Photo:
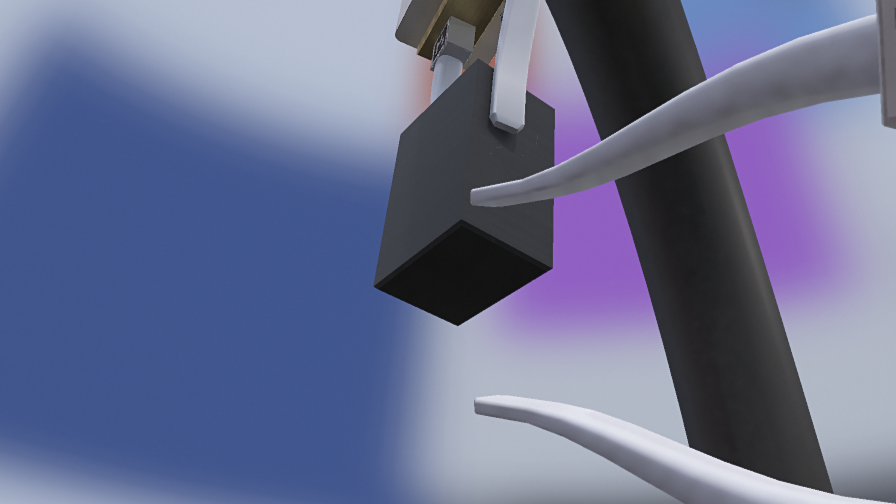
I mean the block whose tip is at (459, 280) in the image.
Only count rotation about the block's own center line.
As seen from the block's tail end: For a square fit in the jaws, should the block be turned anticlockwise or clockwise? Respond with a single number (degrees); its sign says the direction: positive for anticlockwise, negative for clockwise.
-11

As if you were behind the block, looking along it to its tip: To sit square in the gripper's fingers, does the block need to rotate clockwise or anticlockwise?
Clockwise

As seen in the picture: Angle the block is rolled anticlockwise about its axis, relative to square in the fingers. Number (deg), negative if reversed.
-11
